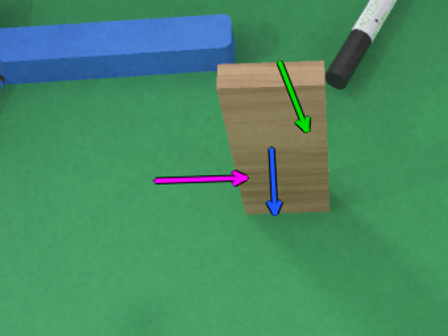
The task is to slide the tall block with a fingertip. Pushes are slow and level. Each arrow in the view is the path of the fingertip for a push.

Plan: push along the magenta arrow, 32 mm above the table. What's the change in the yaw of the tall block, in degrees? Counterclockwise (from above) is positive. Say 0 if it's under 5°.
0

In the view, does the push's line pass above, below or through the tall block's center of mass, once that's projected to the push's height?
Through it

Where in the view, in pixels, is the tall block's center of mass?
(280, 146)

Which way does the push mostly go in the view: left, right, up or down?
right

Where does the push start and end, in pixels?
From (156, 180) to (245, 177)
